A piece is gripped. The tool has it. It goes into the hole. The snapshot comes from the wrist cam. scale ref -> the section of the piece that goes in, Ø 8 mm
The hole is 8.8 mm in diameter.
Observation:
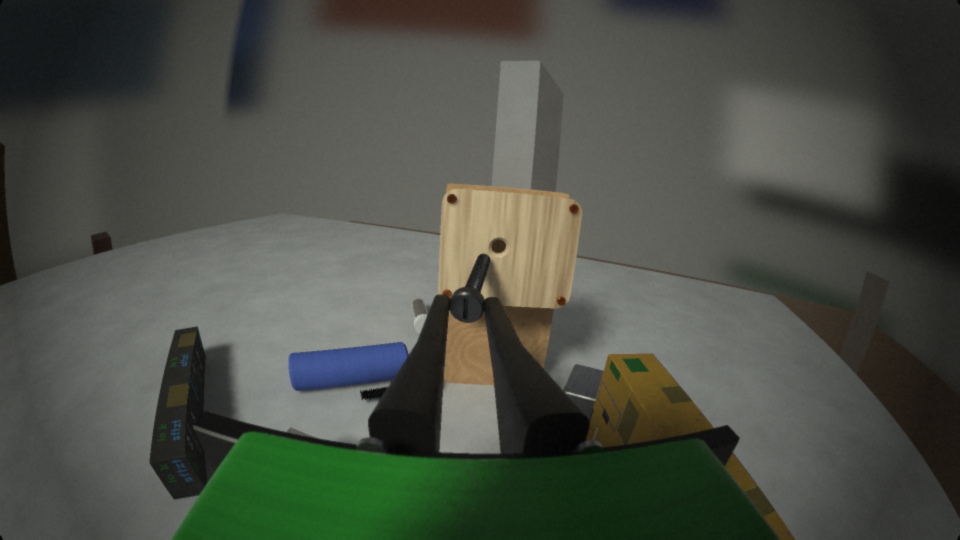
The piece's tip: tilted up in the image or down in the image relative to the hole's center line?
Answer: up
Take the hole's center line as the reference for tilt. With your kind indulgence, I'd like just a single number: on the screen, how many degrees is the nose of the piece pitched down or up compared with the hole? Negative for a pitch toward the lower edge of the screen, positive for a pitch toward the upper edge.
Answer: +7.2°
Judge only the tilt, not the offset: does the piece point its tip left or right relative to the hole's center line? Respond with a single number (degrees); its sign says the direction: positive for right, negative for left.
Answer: 9.1
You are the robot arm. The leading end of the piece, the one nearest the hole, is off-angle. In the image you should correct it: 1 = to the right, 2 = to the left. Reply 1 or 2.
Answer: 2
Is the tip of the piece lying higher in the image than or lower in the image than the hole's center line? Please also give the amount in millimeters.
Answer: 6 mm lower
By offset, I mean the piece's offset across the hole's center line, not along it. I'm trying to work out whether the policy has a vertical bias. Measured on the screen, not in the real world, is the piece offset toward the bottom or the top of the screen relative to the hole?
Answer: Bottom
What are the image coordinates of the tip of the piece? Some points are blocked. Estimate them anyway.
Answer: (483, 259)
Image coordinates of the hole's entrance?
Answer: (499, 247)
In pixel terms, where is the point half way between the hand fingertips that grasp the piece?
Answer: (466, 303)
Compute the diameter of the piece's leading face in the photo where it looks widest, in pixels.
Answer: 13
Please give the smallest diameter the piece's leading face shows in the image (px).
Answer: 12
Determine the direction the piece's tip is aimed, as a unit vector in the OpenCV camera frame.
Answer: [0.15, -0.40, 0.90]
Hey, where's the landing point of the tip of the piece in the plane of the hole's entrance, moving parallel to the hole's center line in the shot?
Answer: (483, 258)
